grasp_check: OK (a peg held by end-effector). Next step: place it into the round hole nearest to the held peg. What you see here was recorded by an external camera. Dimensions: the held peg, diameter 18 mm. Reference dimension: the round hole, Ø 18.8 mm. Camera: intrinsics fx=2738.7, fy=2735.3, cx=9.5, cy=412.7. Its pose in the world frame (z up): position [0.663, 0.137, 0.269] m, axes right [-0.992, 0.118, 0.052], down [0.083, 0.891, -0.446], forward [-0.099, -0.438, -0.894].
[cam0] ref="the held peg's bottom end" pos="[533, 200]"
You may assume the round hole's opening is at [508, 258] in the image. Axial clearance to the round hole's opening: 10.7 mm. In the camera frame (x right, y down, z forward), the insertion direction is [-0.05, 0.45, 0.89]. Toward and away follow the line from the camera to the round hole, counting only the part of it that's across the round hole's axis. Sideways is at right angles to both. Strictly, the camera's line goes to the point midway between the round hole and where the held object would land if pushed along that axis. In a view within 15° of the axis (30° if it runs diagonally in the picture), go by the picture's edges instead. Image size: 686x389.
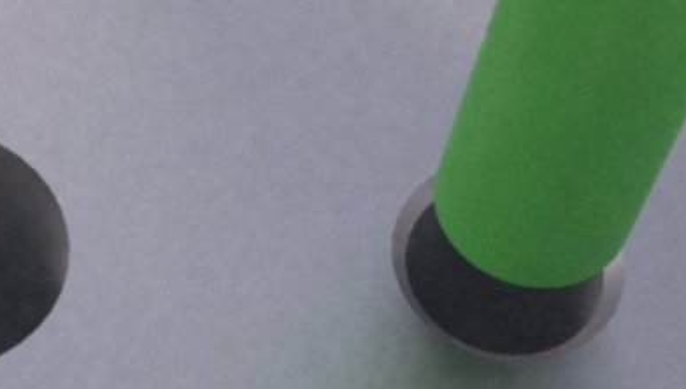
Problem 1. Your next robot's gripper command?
It's lined up and straight, so push it straight in.
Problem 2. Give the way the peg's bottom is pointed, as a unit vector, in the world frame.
[0.00, 0.00, -1.00]
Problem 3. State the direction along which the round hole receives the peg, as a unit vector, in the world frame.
[0.00, 0.00, -1.00]
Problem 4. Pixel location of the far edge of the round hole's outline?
[541, 181]
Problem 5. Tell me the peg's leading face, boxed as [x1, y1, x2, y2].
[433, 116, 632, 287]
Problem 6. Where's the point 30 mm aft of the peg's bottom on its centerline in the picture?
[614, 6]
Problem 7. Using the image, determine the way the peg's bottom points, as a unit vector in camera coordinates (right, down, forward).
[-0.05, 0.45, 0.89]
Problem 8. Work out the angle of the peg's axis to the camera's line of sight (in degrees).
34 degrees
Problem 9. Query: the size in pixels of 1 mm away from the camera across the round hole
9.1
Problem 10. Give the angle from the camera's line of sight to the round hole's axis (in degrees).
32 degrees
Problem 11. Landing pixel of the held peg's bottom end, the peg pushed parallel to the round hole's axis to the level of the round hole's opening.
[507, 259]
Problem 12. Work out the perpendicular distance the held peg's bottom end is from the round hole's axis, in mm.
0 mm
